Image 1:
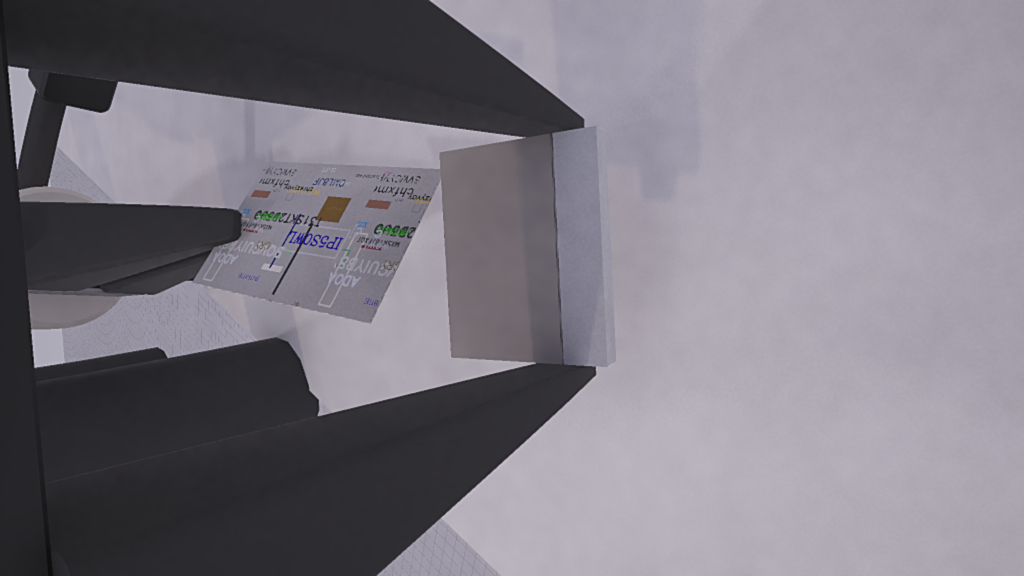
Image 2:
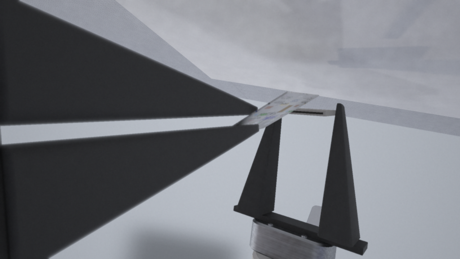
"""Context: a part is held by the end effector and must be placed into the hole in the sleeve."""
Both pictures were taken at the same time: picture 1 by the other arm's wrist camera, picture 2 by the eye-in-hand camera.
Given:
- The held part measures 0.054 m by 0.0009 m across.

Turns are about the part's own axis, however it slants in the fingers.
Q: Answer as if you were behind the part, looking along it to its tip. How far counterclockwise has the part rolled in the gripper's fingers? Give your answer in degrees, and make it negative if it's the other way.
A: +26
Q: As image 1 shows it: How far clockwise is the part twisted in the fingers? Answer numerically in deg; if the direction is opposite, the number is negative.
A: +26
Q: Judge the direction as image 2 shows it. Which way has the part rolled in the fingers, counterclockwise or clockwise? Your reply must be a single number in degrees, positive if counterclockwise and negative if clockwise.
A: +26
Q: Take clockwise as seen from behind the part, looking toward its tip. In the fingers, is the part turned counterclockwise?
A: yes
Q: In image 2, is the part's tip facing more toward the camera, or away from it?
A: away
